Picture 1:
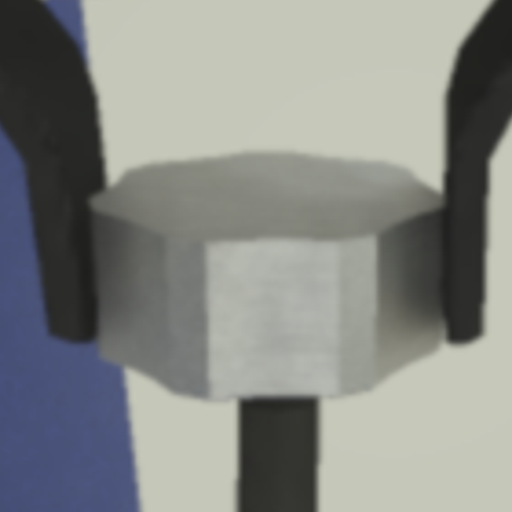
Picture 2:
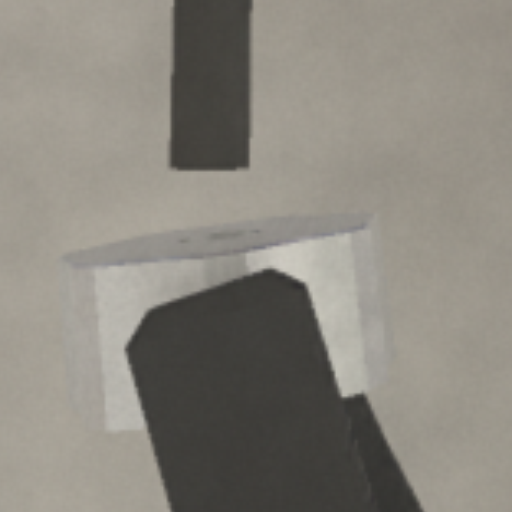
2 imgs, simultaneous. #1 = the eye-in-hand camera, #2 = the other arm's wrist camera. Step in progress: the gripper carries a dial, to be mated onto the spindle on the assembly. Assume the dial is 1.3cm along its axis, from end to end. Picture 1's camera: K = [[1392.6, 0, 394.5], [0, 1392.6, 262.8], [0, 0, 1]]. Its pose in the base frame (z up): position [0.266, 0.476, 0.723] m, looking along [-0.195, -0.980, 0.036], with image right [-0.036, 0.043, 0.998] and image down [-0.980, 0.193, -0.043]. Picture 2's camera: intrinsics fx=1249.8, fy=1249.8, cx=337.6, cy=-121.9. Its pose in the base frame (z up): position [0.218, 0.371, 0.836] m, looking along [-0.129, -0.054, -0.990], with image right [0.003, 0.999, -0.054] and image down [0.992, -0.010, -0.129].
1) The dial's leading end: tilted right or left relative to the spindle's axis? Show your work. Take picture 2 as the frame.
Leading end at (220, 235)
10 mm back along its center line: (231, 347)
If it were straight, that would be at (218, 348)
The difference has a component of 13.2 px right
At about 10.88 px/mm, that's 13.2 / 10.88 = 1.2 mm
Its tail end leans asin(1.2 / 10) = 7° that way, so its leading end points left
=> left

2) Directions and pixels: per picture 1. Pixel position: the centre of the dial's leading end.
(271, 335)

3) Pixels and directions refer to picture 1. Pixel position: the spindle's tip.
(278, 398)

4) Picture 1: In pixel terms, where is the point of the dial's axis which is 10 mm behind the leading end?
(270, 229)

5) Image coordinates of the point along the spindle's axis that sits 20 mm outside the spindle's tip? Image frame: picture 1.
(280, 181)

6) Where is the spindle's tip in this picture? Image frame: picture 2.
(209, 168)

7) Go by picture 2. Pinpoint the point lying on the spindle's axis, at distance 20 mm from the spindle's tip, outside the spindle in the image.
(205, 393)

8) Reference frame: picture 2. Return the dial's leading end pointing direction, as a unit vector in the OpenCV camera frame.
[-0.12, -0.98, 0.18]

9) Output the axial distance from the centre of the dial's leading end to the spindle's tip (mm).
6.2 mm

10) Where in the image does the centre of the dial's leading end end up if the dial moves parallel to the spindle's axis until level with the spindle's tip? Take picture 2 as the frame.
(221, 168)

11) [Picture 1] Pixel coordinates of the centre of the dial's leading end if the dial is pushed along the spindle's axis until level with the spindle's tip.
(271, 401)

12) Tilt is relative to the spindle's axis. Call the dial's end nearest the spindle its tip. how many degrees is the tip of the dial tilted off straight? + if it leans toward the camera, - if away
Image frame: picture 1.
-7°
